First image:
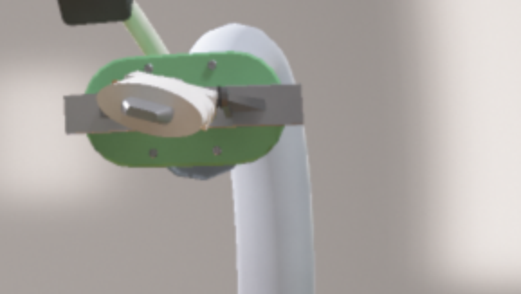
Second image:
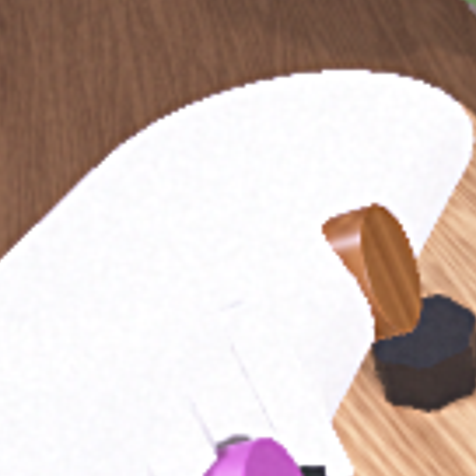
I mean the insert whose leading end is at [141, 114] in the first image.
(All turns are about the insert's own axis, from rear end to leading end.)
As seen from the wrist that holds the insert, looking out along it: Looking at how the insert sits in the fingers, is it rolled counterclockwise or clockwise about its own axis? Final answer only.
Counterclockwise
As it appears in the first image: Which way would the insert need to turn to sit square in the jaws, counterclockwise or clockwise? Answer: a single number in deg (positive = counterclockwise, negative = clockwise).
+17
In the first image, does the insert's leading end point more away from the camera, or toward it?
Toward
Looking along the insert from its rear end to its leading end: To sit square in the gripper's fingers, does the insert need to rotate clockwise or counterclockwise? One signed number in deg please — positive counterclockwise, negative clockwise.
-17
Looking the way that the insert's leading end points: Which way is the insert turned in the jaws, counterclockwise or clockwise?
Counterclockwise
